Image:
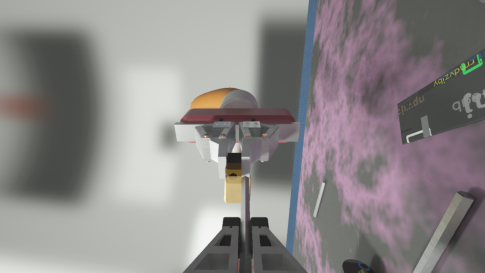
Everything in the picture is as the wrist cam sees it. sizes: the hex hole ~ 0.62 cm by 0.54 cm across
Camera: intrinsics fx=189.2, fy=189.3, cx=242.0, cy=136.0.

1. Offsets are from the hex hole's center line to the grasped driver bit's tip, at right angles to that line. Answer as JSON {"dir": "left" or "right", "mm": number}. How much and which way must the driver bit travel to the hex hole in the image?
{"dir": "left", "mm": 8.6}
